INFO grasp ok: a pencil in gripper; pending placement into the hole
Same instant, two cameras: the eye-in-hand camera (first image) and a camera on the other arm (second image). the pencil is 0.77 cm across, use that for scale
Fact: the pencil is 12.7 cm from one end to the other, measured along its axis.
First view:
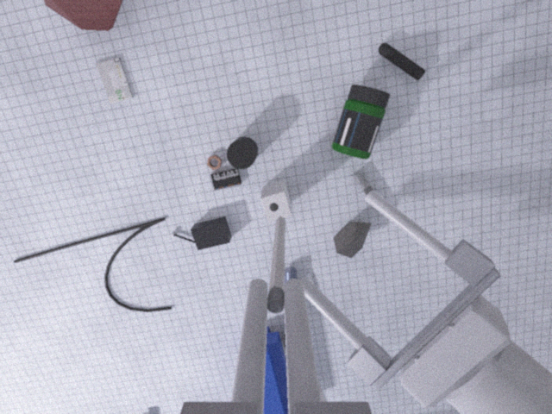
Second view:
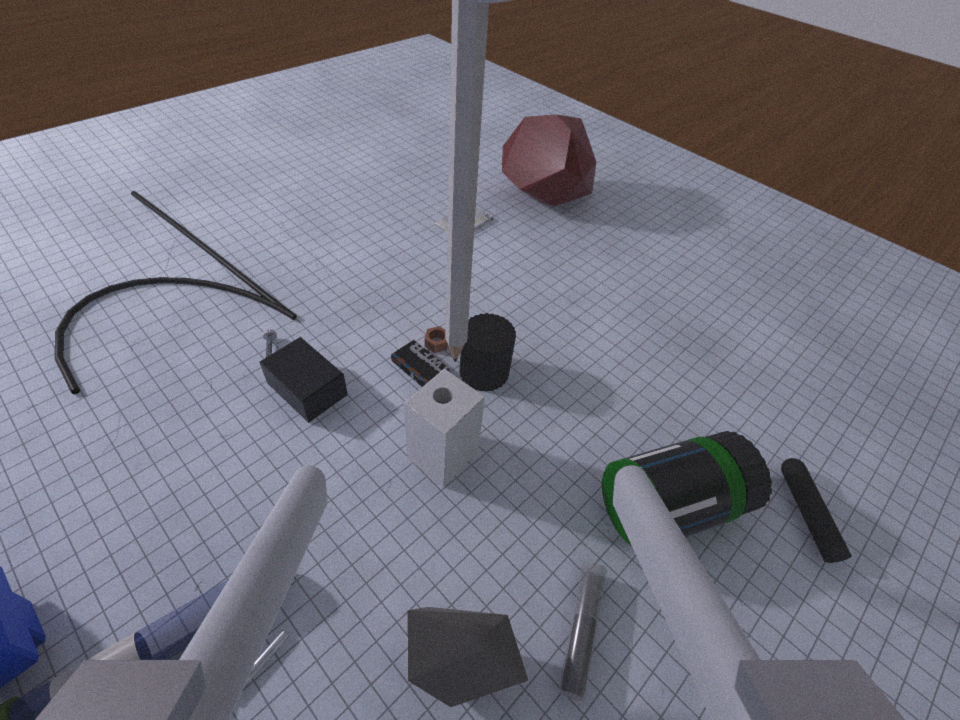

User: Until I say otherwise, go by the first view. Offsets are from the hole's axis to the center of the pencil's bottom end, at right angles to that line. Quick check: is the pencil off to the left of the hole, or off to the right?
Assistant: It's off to the right.
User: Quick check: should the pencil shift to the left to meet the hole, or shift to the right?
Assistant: It should shift to the left.
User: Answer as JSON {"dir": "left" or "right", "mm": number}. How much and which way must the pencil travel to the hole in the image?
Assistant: {"dir": "left", "mm": 6.4}
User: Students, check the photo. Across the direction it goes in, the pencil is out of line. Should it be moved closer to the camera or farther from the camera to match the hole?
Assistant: Farther
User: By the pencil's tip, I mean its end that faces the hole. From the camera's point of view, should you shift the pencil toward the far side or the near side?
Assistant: The far side
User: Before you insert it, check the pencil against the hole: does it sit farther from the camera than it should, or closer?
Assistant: Closer
